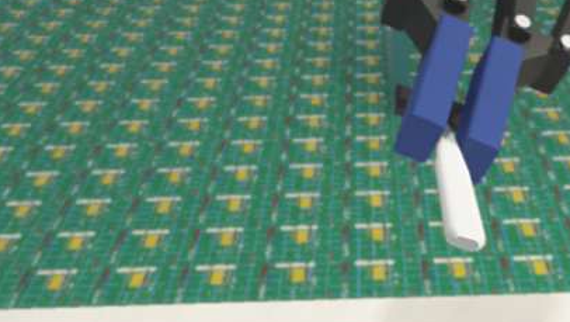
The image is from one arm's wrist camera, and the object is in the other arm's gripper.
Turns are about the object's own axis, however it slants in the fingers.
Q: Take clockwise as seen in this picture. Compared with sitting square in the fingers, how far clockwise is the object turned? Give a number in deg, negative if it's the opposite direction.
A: -6
